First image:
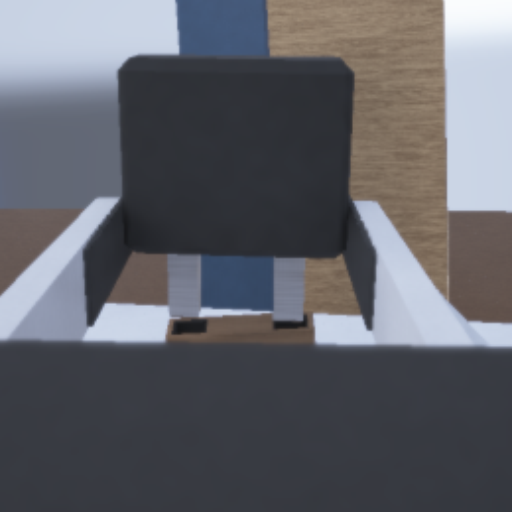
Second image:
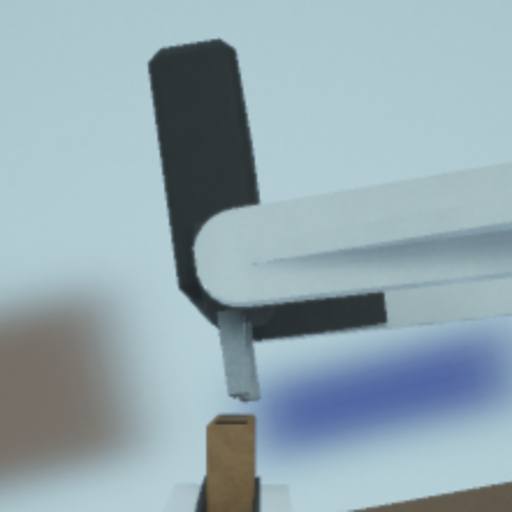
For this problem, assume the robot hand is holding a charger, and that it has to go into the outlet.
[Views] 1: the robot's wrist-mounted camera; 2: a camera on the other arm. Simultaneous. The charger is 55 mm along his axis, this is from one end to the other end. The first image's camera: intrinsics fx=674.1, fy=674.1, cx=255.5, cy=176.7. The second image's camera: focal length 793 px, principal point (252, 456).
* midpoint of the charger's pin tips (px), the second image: (246, 399)
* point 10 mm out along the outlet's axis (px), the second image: (234, 363)
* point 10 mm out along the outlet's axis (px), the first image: (236, 284)

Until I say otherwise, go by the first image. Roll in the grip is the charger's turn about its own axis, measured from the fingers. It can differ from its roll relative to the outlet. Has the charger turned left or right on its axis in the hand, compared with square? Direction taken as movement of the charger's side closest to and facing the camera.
left
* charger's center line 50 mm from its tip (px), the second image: (209, 122)

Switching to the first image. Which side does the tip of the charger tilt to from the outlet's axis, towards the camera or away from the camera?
towards

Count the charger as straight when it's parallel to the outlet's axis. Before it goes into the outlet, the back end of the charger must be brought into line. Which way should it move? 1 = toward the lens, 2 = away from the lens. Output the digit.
1

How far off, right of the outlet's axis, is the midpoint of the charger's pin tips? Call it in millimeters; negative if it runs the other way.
-0.6
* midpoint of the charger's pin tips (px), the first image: (236, 316)
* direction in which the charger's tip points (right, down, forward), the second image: [0.13, 0.99, 0.03]

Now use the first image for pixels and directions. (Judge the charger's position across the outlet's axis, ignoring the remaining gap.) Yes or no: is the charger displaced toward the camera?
Yes

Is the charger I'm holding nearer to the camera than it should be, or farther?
It's nearer than it should be.
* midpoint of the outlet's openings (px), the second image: (233, 418)
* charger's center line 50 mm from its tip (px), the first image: (237, 80)
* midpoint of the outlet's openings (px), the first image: (240, 324)
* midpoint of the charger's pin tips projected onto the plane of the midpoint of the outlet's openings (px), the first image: (237, 330)
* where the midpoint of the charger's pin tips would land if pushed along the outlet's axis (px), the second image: (246, 419)
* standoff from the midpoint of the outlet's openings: 3.6 mm

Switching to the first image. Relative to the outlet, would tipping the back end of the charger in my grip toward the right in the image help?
No

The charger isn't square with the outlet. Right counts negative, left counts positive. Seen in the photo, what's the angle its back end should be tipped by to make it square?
5°

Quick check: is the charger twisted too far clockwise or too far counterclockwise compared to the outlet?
clockwise

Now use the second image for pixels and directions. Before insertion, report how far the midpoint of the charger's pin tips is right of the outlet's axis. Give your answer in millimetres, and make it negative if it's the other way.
2.3

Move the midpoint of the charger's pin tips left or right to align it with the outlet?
left

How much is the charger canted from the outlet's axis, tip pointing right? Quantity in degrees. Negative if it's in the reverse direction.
8

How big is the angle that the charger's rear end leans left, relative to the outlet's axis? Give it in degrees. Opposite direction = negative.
8
